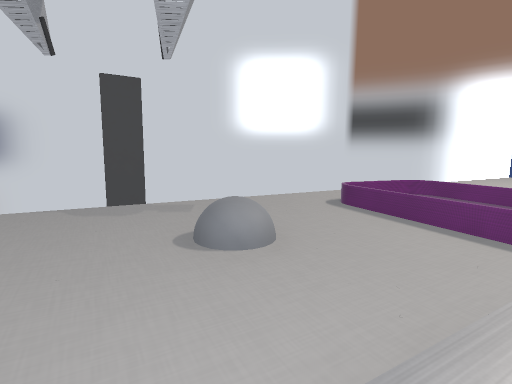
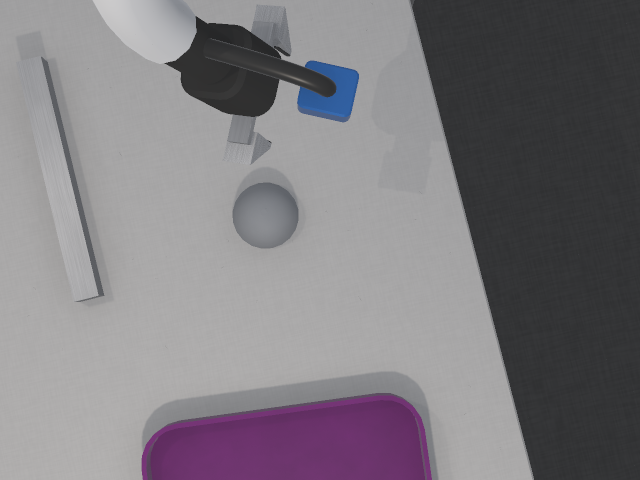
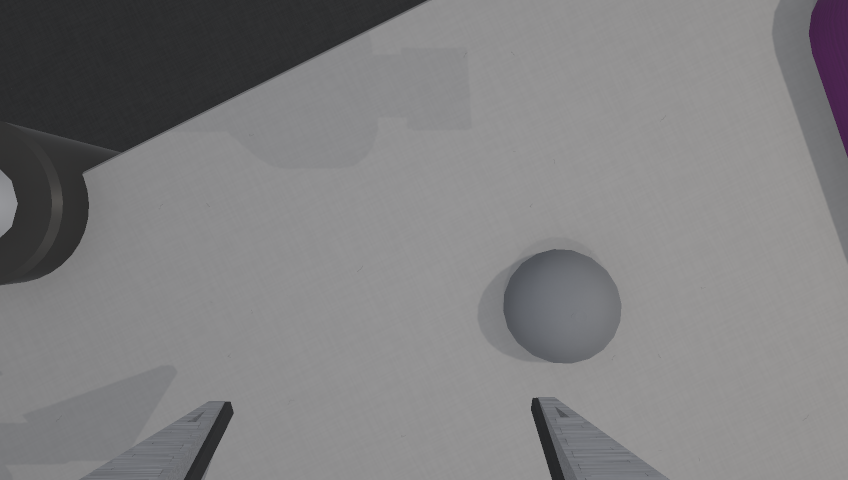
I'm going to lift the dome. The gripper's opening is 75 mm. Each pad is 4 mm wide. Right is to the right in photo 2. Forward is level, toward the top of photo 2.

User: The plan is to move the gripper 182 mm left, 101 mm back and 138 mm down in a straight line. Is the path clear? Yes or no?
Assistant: No
